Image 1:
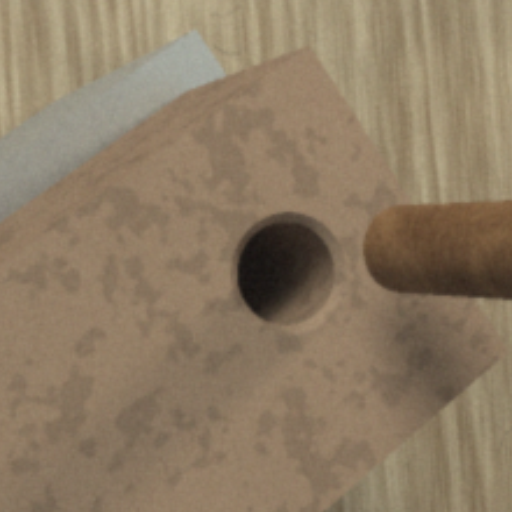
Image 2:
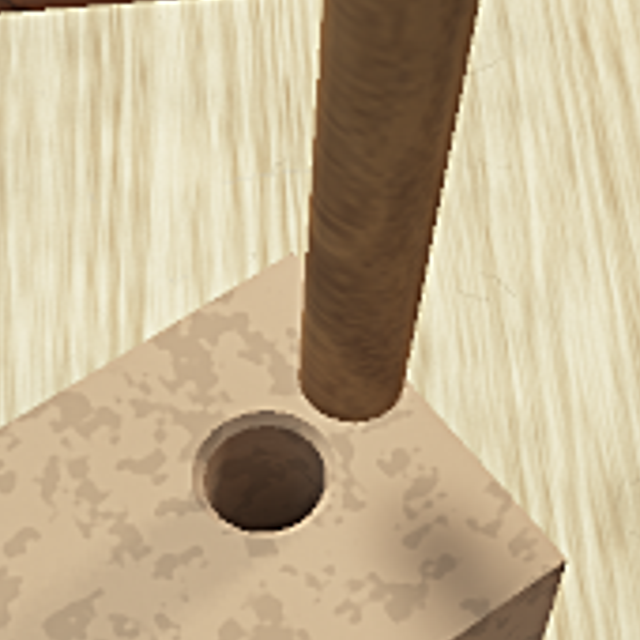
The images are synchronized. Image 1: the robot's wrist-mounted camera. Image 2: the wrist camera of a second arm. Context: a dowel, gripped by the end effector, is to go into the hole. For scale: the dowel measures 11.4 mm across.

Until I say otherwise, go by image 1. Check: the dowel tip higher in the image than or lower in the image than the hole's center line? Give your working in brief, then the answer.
Tip at (398, 248), hole at (289, 273)
Gap along the axis ≈ 13.2 mm
Pushed straight in, it lands at (358, 248)
Its miss has a component of 26.4 px up in the image
Scale that way ≈ 7.23 px/mm
Offset = 26.4 / 7.23 = 3.7 mm
Answer: Higher

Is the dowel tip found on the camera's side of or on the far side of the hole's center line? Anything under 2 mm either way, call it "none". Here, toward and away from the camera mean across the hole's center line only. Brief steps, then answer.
Image 1: tip at (398, 248), hole at (289, 273)
Image 2: tip at (350, 380), hole at (264, 473)
Let g be the gap along the axis, d the offset away from image 1's camera, and s the offset downward in image 1
s ≈ -3.6 mm
In image 1 it looks 14.1 mm out along the axis: 0.35 g + 0.94 d + 0.03 s = 14.1
In image 2 it looks 8.3 mm out along the axis: 0.51 g - 0.15 d - 0.85 s = 8.3
Solving: g = 13.3 mm, d = 10.2 mm
Answer: Far side

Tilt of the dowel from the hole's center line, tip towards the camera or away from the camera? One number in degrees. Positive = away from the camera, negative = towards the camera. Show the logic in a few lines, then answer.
If it were straight, the dowel would be seen about 25° from end-on
It's seen about 30° from end-on
Its back end leans 30 - 25 = 5° away from the camera, so its tip points towards the camera
Answer: -5
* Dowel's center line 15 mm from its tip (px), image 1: (460, 249)
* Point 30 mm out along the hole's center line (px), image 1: (378, 278)
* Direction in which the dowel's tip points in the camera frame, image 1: [-0.47, 0.01, 0.88]
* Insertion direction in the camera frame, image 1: [-0.38, 0.01, 0.92]
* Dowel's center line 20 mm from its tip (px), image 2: (367, 257)
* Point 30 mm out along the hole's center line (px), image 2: (239, 310)
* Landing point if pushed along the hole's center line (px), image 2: (352, 446)

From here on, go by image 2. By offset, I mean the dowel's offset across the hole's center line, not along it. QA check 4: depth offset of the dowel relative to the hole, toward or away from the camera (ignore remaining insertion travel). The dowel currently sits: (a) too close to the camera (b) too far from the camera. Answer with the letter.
b
